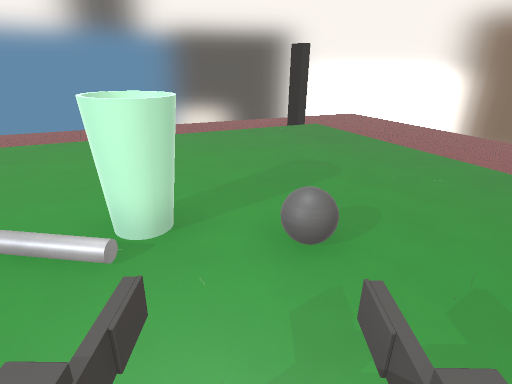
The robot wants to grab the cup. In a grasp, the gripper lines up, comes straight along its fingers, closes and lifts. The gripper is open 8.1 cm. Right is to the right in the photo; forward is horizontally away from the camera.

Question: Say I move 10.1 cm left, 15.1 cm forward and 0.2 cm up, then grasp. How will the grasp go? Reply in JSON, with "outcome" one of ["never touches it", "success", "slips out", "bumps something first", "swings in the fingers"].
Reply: {"outcome": "success"}

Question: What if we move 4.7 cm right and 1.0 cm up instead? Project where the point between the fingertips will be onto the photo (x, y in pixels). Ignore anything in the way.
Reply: [382, 276]

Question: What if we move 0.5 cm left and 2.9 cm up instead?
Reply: [240, 228]

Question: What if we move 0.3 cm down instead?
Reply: [252, 303]

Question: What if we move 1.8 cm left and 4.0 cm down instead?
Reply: [208, 372]

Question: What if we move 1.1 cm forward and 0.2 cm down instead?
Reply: [253, 284]

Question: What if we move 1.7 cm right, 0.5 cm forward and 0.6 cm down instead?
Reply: [295, 301]

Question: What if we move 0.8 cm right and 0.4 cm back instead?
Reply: [274, 305]

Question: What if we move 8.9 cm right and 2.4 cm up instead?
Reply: [505, 246]
